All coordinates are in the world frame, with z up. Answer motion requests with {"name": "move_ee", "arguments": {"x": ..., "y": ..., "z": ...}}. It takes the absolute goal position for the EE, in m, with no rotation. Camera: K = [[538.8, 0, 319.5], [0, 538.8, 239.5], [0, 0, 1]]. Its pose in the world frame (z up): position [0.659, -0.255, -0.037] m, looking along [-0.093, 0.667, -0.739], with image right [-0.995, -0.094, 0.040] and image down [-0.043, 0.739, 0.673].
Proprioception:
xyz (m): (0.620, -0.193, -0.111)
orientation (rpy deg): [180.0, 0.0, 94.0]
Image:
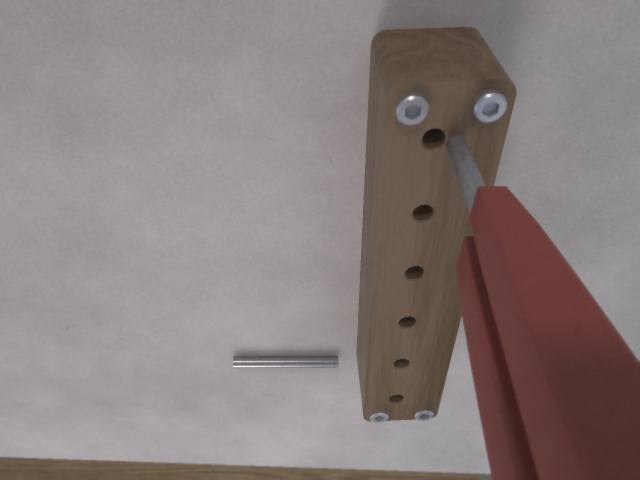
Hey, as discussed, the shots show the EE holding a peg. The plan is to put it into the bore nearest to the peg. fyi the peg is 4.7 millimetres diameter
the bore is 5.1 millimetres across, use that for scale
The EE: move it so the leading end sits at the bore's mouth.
{"name": "move_ee", "arguments": {"x": 0.624, "y": -0.193, "z": -0.113}}
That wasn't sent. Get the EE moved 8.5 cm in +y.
{"name": "move_ee", "arguments": {"x": 0.620, "y": -0.108, "z": -0.111}}
